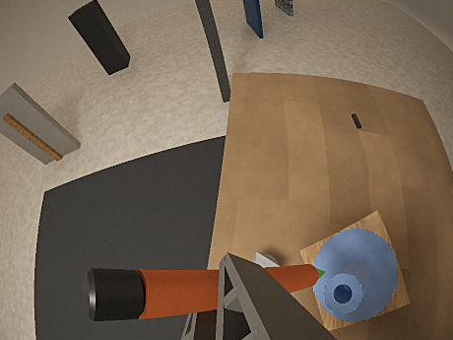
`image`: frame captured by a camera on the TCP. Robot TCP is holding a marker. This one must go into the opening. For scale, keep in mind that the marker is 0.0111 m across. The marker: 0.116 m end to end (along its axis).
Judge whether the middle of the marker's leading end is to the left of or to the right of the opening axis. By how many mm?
left, 9.7 mm
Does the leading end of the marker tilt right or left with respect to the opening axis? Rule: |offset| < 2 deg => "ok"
right
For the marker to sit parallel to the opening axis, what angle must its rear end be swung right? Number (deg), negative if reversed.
+4.8
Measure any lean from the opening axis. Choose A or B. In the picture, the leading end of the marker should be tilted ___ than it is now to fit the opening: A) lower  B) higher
B
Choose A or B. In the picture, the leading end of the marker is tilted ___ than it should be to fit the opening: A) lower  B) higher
A
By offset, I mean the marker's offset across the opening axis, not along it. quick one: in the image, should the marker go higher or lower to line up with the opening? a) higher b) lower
b
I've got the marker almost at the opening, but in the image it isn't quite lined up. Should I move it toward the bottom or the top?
bottom
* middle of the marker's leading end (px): x=324, y=272
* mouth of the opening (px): x=342, y=294
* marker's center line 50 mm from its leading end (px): x=278, y=281
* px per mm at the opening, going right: 1.6
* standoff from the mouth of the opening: 10.4 mm
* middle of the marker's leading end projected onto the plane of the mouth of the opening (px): x=329, y=269
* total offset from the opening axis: 17.3 mm
